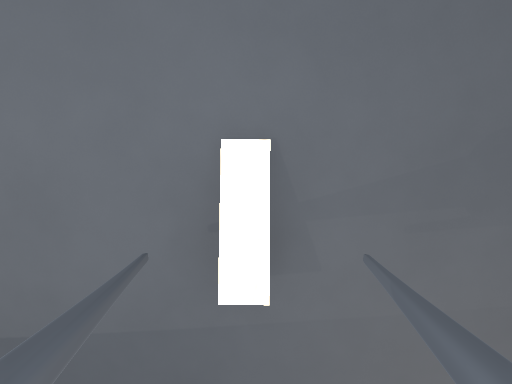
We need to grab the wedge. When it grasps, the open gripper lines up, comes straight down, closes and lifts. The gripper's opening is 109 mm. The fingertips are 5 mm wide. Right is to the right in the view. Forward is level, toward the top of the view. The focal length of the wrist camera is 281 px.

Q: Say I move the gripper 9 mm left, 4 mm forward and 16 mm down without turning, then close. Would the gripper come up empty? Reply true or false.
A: false

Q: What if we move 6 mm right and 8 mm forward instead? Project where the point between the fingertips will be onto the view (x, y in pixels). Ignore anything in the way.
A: (266, 242)

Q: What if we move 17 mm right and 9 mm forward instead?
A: (288, 240)

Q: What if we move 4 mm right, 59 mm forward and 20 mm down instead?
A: (262, 137)
